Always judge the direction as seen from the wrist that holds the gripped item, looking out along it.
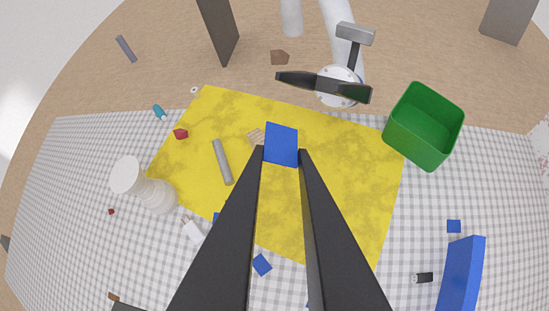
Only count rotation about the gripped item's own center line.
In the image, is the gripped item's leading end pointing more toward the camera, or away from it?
away
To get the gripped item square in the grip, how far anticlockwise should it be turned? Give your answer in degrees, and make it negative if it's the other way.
16.8
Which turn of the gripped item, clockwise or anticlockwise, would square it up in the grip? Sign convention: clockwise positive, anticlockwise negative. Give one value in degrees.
-16.8
